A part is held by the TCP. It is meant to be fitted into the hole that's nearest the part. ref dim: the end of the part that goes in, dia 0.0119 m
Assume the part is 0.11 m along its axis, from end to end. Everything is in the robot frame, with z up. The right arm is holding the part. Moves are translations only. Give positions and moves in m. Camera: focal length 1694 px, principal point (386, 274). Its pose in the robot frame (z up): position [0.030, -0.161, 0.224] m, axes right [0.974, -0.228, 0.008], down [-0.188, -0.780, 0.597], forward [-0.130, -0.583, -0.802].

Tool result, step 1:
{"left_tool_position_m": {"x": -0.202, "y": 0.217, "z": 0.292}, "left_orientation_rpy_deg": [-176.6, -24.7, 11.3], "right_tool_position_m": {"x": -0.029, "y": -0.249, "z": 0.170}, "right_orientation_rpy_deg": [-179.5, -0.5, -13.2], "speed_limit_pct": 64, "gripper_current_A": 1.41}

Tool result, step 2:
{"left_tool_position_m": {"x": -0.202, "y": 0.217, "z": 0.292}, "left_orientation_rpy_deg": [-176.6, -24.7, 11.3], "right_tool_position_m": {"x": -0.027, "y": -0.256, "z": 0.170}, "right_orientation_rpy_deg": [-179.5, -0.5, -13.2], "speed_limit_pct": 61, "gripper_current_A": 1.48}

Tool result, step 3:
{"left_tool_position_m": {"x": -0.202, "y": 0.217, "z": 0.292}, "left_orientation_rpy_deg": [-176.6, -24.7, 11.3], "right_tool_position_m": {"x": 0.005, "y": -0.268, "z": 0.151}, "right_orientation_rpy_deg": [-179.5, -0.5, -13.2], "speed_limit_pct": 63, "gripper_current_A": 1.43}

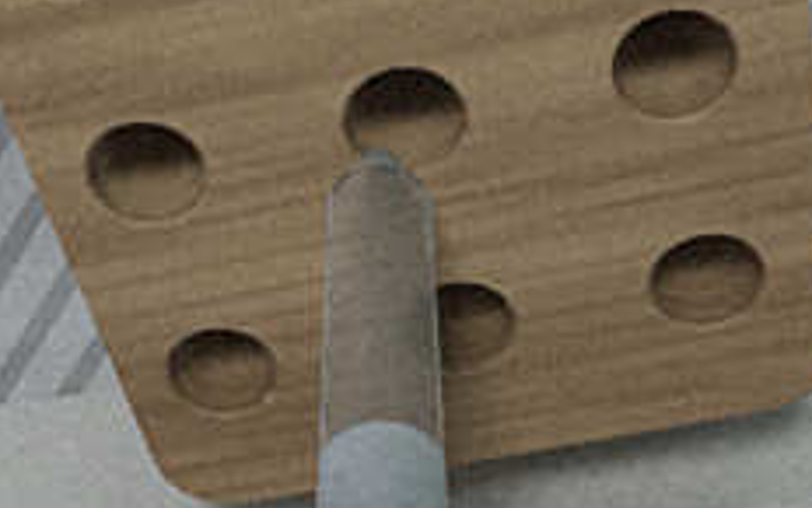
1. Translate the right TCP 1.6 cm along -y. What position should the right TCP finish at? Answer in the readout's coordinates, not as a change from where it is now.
{"x": 0.005, "y": -0.284, "z": 0.151}
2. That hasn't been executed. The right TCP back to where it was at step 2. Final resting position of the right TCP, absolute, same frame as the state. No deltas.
{"x": -0.027, "y": -0.256, "z": 0.170}
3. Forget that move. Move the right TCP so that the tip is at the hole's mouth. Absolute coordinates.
{"x": 0.009, "y": -0.265, "z": 0.150}
